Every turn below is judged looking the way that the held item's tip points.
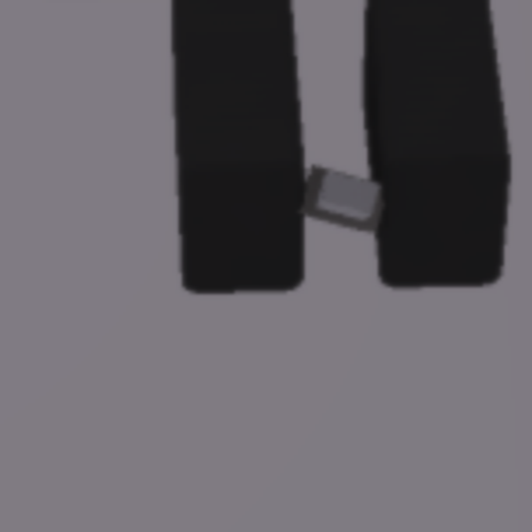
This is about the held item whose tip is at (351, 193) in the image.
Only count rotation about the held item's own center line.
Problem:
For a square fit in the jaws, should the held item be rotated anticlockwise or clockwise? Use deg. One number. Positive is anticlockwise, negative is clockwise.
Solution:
-18
